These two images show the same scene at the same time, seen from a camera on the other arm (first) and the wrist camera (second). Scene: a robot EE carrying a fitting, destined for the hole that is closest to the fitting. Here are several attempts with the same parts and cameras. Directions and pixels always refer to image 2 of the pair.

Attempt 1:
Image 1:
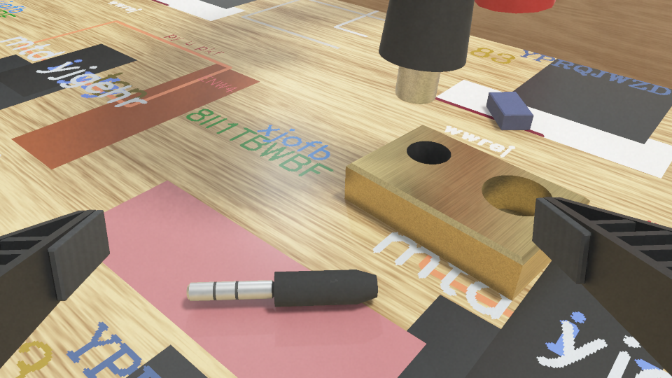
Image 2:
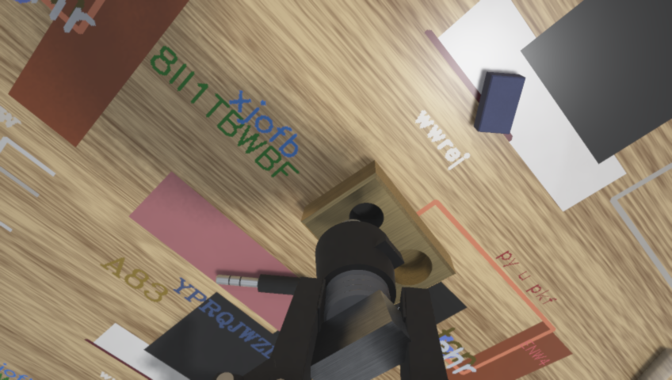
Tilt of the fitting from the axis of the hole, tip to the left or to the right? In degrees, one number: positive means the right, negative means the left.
-4
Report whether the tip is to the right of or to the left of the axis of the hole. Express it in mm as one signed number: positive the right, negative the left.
-7
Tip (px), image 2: (352, 233)
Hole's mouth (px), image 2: (366, 217)
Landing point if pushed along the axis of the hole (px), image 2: (353, 208)

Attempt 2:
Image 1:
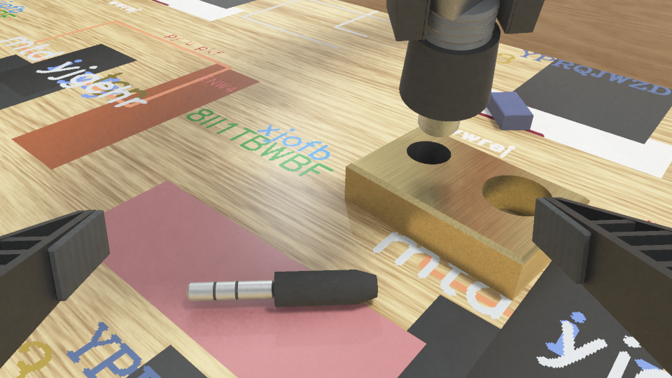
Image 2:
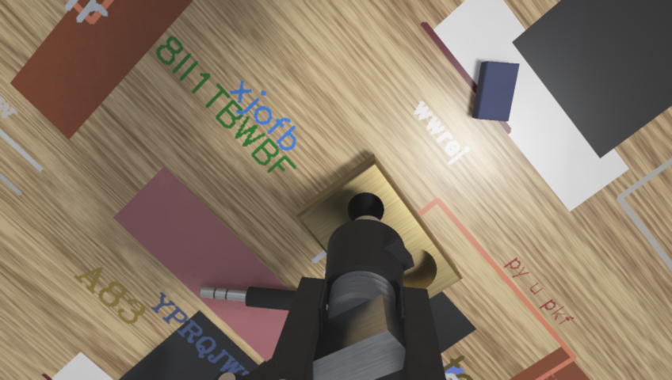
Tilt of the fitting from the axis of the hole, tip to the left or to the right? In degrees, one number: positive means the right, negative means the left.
+5
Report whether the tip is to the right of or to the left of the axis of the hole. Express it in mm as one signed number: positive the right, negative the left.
0
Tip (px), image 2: (367, 229)
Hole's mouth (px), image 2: (365, 209)
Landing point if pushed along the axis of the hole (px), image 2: (366, 218)

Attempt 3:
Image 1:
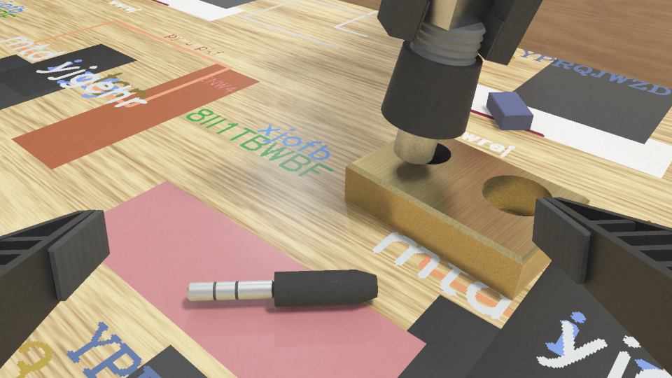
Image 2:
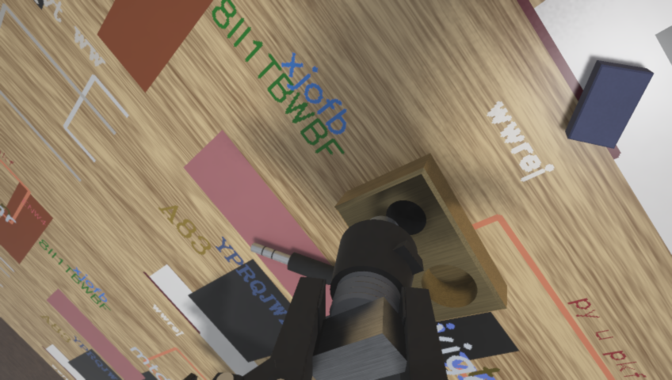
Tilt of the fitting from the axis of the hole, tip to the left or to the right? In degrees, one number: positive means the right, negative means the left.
-9
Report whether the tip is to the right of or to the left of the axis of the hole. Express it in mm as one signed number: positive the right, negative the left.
-8
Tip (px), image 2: (382, 229)
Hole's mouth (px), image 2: (405, 218)
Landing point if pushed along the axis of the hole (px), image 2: (385, 225)

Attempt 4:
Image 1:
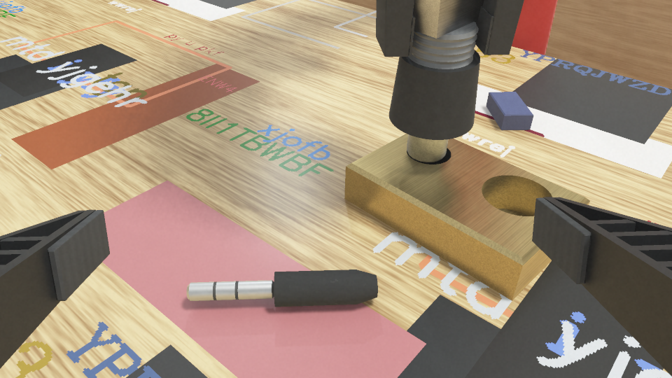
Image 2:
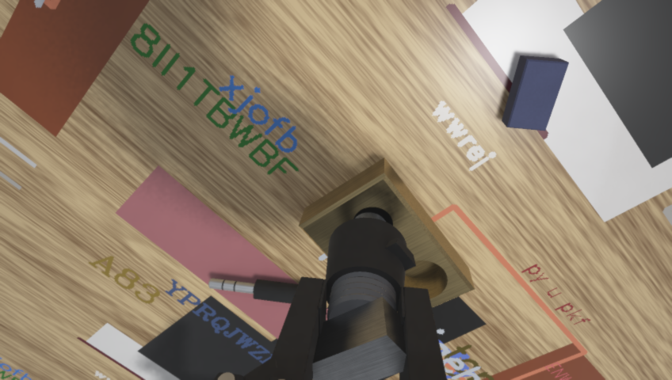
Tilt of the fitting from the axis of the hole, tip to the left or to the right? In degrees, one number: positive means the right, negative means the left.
+1
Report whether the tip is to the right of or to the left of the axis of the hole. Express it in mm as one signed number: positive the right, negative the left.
-2
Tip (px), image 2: (369, 226)
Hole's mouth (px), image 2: (372, 223)
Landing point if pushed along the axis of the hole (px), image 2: (369, 224)
